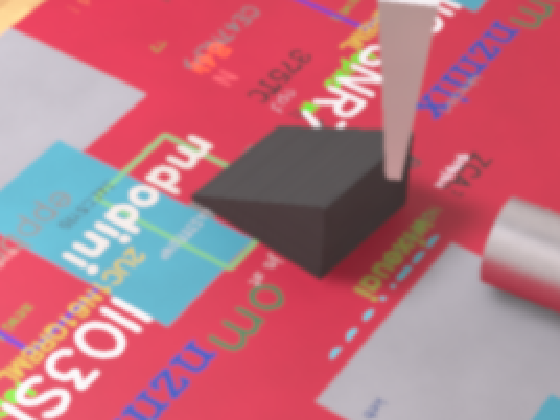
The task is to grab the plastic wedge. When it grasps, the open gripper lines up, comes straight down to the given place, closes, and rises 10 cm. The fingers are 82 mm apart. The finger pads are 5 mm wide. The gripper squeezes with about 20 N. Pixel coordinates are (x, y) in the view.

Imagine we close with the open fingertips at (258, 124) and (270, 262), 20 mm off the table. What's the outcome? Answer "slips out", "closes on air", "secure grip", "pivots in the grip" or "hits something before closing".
slips out
